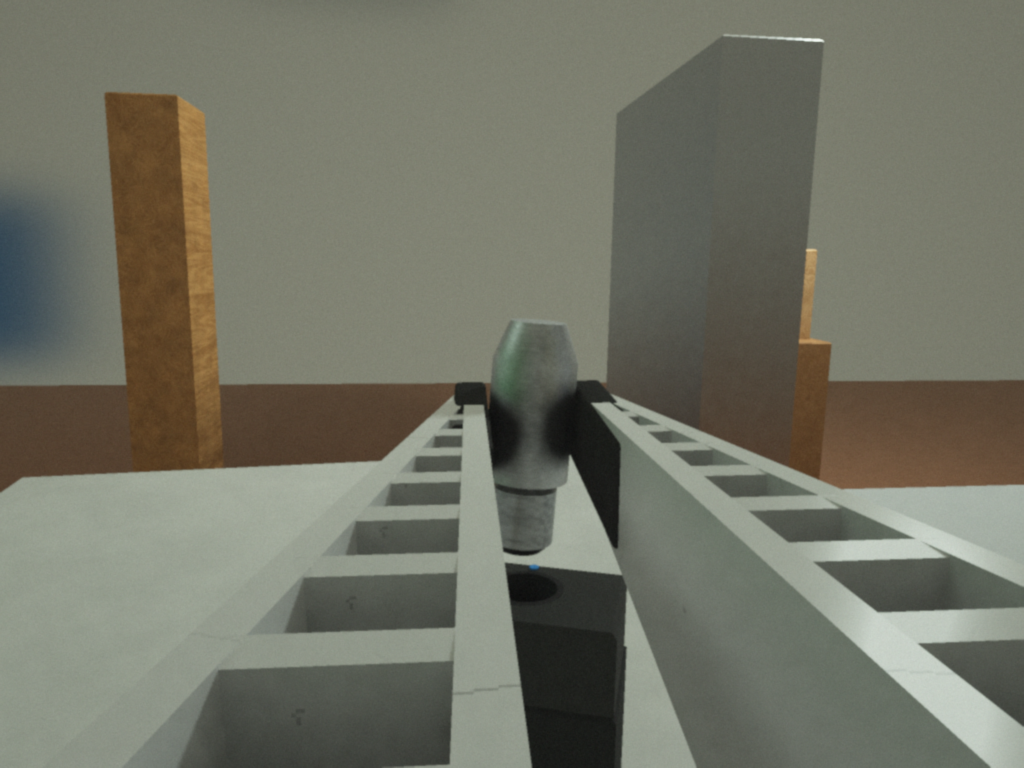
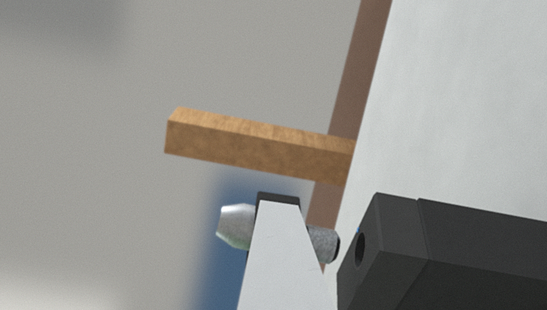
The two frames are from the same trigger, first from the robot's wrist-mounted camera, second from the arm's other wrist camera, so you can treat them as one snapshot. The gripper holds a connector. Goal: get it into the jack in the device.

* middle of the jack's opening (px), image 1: (525, 587)
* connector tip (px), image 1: (519, 547)
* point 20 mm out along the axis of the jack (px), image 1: (527, 487)
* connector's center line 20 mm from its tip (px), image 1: (528, 445)
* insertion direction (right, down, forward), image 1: [-0.02, 0.99, 0.17]
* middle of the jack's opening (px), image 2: (359, 249)
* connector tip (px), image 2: (336, 248)
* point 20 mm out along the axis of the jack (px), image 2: (305, 239)
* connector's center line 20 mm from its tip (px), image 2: (282, 235)
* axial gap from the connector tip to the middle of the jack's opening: 8 mm
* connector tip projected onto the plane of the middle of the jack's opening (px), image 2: (358, 252)
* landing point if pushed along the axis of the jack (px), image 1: (518, 587)
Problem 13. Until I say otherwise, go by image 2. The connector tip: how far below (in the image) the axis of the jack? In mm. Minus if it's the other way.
1
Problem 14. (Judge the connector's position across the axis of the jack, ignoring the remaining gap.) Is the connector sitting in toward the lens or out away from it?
out
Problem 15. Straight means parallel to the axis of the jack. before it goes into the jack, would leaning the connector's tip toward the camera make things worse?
no
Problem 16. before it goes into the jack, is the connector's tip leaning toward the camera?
no
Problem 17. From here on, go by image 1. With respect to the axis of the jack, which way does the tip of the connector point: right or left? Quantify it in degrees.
4° left
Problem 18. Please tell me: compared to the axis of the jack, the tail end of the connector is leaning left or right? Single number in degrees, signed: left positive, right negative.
-4
